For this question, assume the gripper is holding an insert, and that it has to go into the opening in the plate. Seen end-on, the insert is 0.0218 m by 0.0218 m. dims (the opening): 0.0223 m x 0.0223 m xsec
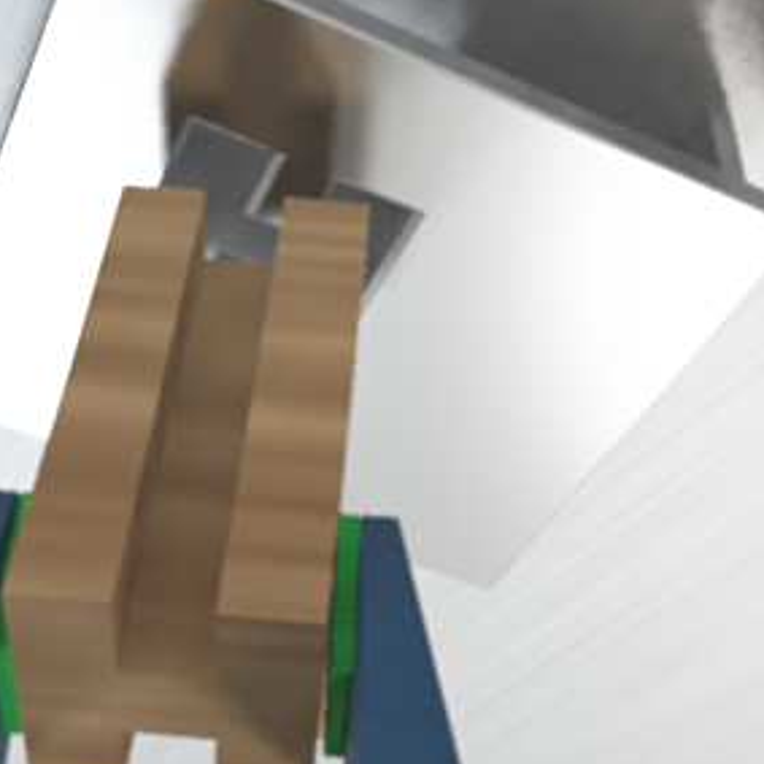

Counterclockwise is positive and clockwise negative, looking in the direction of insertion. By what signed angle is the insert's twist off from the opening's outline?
+22°

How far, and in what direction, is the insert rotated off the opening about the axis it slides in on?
22 degrees counterclockwise

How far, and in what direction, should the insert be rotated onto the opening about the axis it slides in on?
22 degrees clockwise

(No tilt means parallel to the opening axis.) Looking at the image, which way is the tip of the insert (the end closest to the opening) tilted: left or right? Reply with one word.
right

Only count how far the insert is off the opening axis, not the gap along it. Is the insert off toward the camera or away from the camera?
toward the camera

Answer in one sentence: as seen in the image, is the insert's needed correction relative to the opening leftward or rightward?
Its needed correction is rightward.

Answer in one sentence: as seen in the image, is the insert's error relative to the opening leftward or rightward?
Its error is leftward.

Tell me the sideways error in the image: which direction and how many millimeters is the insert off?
Left, 1 mm
